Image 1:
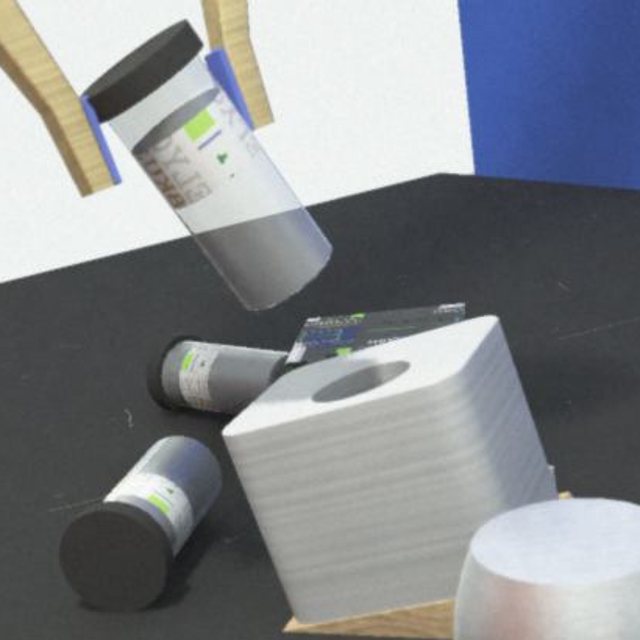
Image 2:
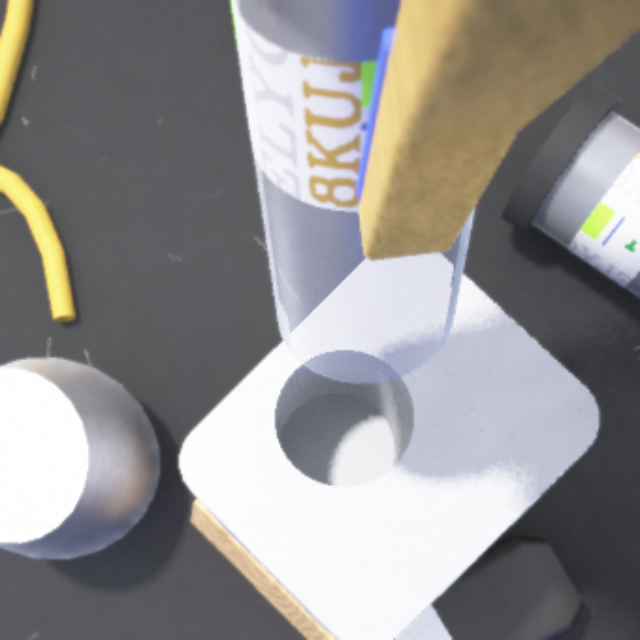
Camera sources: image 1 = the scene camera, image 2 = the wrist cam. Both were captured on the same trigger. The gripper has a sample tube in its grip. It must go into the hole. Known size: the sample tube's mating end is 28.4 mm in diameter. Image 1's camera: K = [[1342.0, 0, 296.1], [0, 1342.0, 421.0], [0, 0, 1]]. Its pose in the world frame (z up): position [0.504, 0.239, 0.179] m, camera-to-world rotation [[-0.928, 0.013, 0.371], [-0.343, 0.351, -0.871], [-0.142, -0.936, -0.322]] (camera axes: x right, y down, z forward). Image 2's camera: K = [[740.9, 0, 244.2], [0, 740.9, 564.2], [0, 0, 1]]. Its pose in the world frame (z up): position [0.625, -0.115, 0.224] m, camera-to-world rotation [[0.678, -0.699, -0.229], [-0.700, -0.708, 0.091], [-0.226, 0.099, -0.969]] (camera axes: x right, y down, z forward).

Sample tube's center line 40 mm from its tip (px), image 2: [369, 77]
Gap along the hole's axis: 34 mm
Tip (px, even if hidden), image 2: [364, 313]
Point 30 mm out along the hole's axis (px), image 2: [355, 371]
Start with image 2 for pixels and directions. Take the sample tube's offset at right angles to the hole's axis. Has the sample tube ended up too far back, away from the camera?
Yes
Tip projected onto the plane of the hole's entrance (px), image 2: [349, 377]
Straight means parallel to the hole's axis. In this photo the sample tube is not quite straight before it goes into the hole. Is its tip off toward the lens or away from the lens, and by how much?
Toward the lens, 15.9°
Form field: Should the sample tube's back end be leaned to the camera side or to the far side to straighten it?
The back end should be leaned 15.9° to the camera side.
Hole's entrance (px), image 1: [360, 381]
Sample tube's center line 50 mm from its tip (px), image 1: [180, 127]
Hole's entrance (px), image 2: [344, 418]
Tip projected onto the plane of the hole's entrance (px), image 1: [332, 393]
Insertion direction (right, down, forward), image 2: [0.07, 0.06, 1.00]
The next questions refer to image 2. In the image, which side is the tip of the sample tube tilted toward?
Right
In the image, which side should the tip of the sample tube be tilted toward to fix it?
Left
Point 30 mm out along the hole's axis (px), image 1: [323, 280]
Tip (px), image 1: [290, 279]
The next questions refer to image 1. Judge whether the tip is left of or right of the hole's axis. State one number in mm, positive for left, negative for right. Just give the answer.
8
